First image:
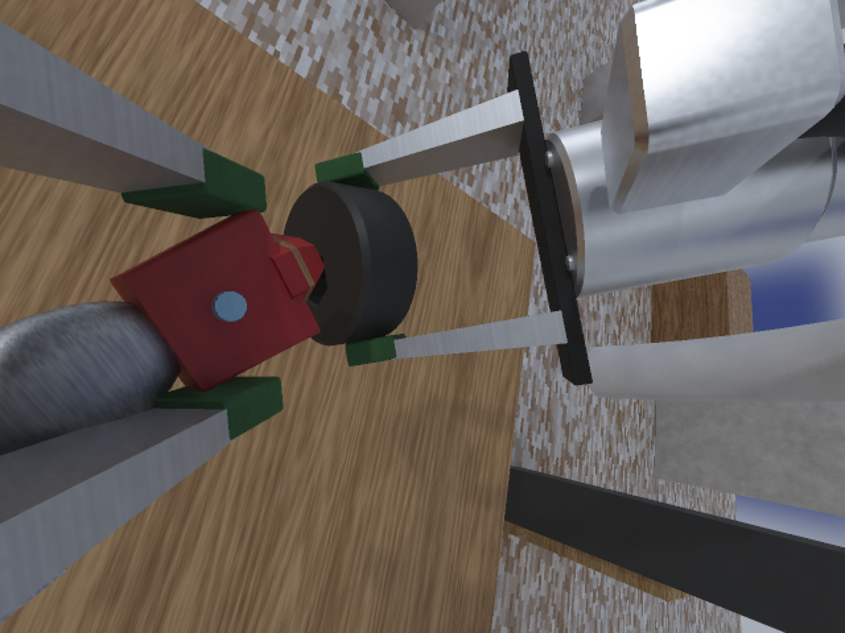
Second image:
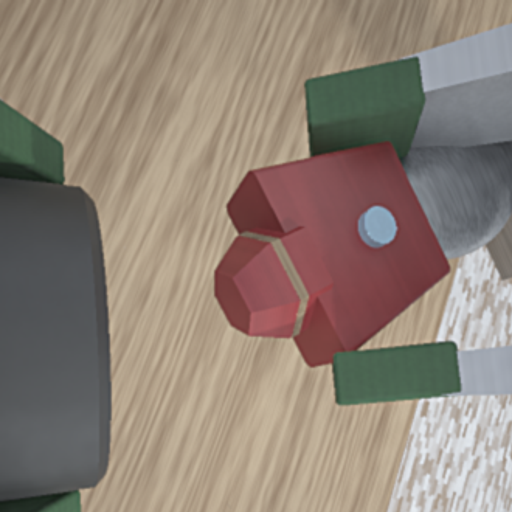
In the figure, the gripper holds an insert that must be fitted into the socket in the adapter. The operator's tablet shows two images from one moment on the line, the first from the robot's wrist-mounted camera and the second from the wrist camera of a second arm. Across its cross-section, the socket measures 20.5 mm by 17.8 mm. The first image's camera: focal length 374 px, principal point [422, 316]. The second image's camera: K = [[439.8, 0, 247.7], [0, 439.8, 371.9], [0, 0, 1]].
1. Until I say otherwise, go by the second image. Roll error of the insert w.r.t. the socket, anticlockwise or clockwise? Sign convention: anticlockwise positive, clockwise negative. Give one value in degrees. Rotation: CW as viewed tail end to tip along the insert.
-10

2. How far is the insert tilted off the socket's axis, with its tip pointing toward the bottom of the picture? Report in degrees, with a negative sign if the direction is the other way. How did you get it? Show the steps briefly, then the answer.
Tip at [231, 303]
50 mm back along its center line: [436, 201]
If it were straight, that would be at [455, 307]
The difference has a component of 106.0 px toward the top of the picture
At about 5.01 px/mm, that's 106.0 / 5.01 = 21.2 mm
Its tail end leans asin(21.2 / 50) = 25° that way, so its tip points toward the bottom of the picture
=> 25

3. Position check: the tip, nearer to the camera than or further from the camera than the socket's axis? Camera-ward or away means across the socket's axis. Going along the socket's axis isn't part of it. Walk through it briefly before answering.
The second image: tip at [231, 303], socket at [92, 324]
The first image: tip at [308, 258], socket at [311, 278]
Let g be the gap along the axis, d the offset away from the second image's camera, and s the offset downward in the second image
s ≈ -3.9 mm
In the second image it looks 21.5 mm out along the axis: 1.0 g - 0.07 d = 21.5
In the first image it looks 0.4 mm out along the axis: 0.87 g + 0.47 d + 0.13 s = 0.4
Solving: g = 19.2 mm, d = -33.5 mm
=> nearer

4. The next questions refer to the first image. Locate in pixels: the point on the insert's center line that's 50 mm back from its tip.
[98, 368]

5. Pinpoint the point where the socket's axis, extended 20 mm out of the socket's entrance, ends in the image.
[256, 279]

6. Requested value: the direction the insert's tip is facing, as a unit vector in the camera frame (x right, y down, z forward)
[0.57, -0.50, 0.65]

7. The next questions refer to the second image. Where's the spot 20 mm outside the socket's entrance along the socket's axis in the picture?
[182, 324]

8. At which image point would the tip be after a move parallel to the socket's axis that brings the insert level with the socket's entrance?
[109, 302]

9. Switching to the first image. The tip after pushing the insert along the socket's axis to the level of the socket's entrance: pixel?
[366, 259]
